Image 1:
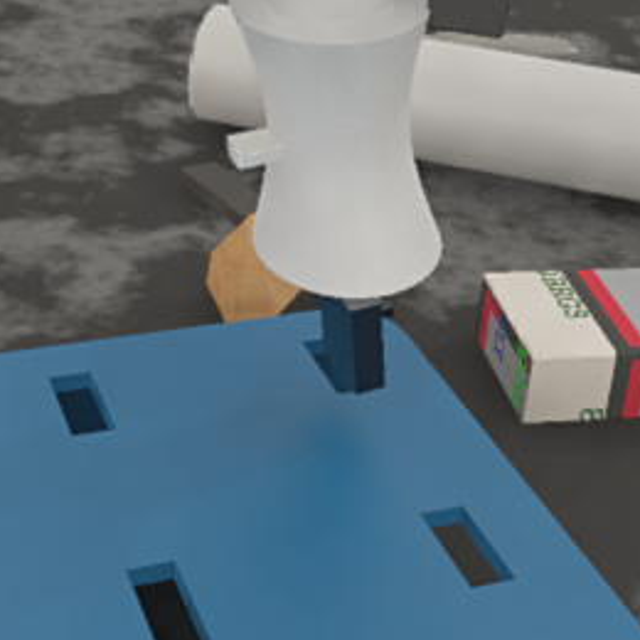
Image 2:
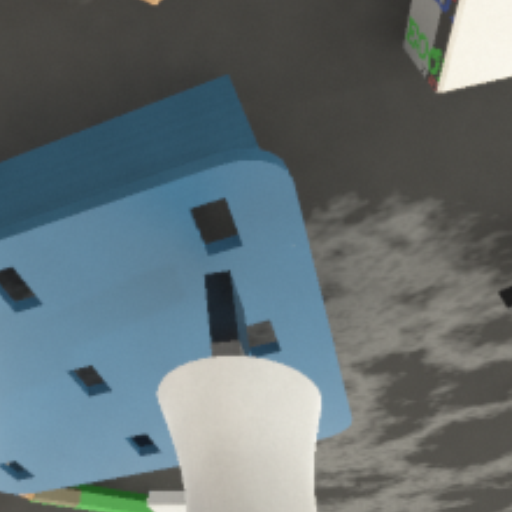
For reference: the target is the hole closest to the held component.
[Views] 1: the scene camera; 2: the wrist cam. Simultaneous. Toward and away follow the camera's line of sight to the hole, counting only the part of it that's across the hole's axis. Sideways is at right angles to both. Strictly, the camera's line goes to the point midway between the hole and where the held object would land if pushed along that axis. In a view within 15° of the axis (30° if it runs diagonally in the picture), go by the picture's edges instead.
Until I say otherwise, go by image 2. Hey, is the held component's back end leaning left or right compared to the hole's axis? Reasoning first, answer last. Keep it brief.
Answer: Leading end at (224, 290)
30 mm back along its center line: (242, 444)
If it were straight, that would be at (271, 442)
The difference has a component of 28.7 px left
At about 6.5 px/mm, that's 28.7 / 6.5 = 4.4 mm
Its back end leans asin(4.4 / 30) = 8° that way, so its leading end points right
So: left
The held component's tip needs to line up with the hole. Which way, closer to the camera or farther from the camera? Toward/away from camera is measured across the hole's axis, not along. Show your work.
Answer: Image 2: leading end at (224, 290), hole at (216, 228)
Image 1: leading end at (354, 368), hole at (338, 364)
Let g be the gap along the axis, d the offset away from image 2's camera, and s the offset to the right in image 2
s ≈ -2.0 mm
In image 2 it looks 11.8 mm out along the axis: 0.8 g + 0.6 d + 0.01 s = 11.8
In image 1 it looks -0.3 mm out along the axis: 0.84 g - 0.5 d + 0.21 s = -0.3
Solving: g = 6.6 mm, d = 10.9 mm
So: closer
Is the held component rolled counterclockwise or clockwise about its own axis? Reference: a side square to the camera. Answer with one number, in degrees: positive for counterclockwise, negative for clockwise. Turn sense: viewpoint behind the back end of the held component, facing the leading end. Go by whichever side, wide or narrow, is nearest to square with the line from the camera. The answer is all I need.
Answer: +8
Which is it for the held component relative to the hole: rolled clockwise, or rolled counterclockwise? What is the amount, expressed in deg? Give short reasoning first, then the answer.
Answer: Across its leading end, its midline runs from (212, 292) to (236, 289)
Matched to the hole, that would run from (212, 292) to (236, 288)
So it's rolled about 1° clockwise
So: clockwise, 1°
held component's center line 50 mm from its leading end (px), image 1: (333, 59)
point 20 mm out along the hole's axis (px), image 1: (349, 252)
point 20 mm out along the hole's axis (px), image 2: (246, 320)
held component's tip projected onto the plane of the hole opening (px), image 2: (215, 263)
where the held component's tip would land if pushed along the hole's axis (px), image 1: (350, 405)
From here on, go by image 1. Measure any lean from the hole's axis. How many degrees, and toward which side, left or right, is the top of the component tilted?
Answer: 8 degrees, left
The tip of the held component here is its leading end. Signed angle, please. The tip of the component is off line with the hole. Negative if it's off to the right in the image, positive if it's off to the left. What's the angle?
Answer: -8°
